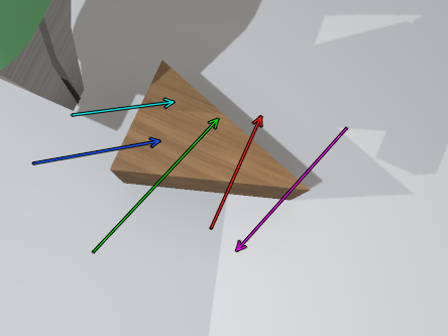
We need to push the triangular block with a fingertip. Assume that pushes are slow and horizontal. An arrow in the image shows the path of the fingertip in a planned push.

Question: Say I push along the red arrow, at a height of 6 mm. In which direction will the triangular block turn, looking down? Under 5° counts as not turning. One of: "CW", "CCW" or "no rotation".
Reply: CCW
